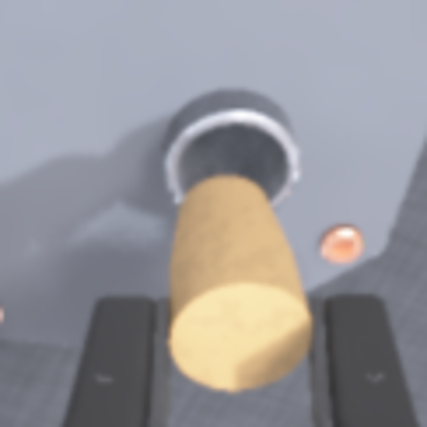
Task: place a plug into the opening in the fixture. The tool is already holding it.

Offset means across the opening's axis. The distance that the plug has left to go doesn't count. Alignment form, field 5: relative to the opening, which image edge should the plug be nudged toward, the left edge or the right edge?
Right edge
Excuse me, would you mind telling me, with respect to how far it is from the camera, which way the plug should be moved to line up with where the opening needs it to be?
Farther from the camera
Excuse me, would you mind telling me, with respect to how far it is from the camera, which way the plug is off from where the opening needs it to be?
Too near the camera
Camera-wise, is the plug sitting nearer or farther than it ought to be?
nearer
